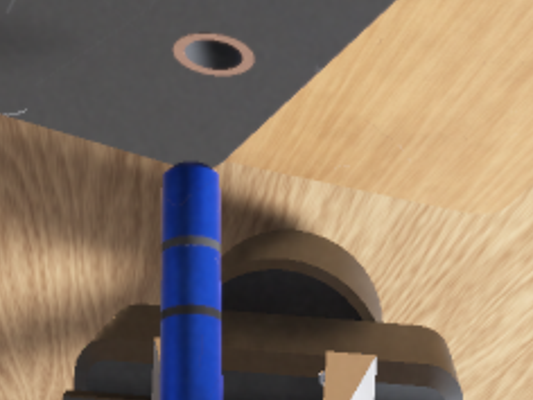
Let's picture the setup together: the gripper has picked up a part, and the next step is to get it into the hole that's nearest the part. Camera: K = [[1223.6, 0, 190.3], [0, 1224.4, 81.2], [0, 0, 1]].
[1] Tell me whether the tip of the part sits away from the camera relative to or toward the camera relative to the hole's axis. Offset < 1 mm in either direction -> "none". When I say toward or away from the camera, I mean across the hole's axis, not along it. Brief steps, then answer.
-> Leading end at (190, 169), hole at (213, 54)
Gap along the axis ≈ 15.3 mm
Pushed straight in, it lands at (209, 52)
Its miss has a component of 2.0 px toward the camera
Scale that way ≈ 4.26 px/mm
Offset = 2.0 / 4.26 = 0.5 mm
Answer: none
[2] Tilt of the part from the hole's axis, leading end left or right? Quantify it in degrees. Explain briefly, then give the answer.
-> Leading end at (190, 169)
20 mm back along its center line: (190, 346)
If it were straight, that would be at (162, 344)
The difference has a component of 28.0 px right
At about 9.68 px/mm, that's 28.0 / 9.68 = 2.9 mm
Its tail end leans asin(2.9 / 20) = 8° that way, so its leading end points left
Answer: Left, 8 deg
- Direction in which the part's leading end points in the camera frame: [0.00, -0.88, 0.47]
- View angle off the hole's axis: 60 deg
